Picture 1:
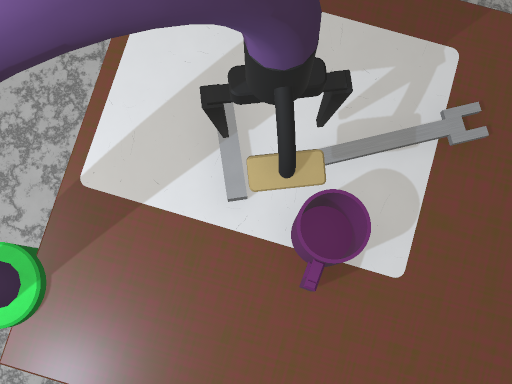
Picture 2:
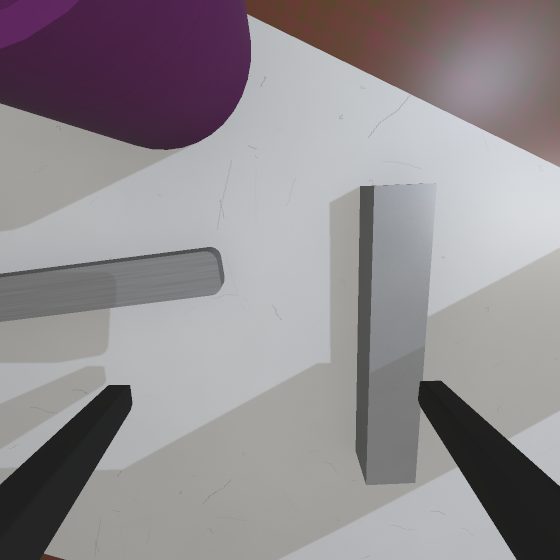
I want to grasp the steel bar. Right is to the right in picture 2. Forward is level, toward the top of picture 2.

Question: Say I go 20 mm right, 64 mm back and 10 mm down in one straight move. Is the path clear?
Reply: Yes
